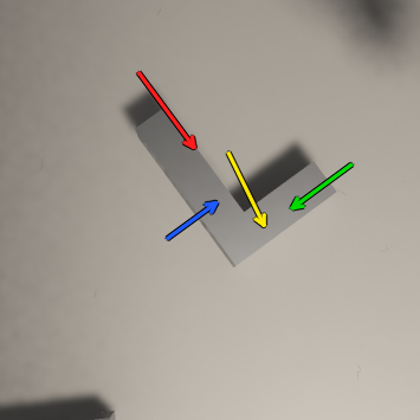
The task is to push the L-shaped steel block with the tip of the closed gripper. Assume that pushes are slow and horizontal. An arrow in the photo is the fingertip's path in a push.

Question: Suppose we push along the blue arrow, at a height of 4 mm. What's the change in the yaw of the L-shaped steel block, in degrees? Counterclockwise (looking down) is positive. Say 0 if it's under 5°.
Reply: 0
